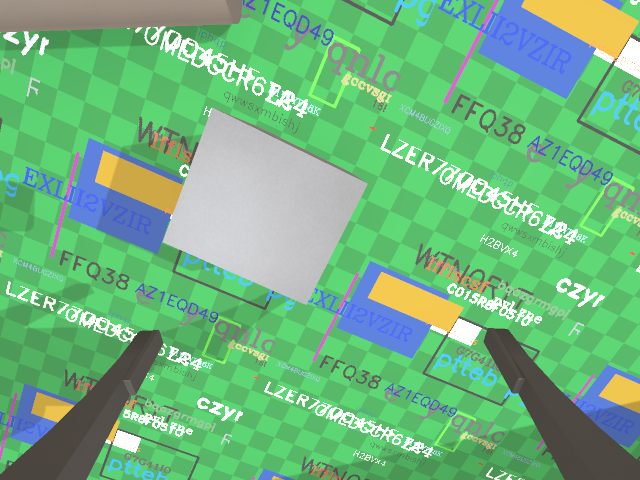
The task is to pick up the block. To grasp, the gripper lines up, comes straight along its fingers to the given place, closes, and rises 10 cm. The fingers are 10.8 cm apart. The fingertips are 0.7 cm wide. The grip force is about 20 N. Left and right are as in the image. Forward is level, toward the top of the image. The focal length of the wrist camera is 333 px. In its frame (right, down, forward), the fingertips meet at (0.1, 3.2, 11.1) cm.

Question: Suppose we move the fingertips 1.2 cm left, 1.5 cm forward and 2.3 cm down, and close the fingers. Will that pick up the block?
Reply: No
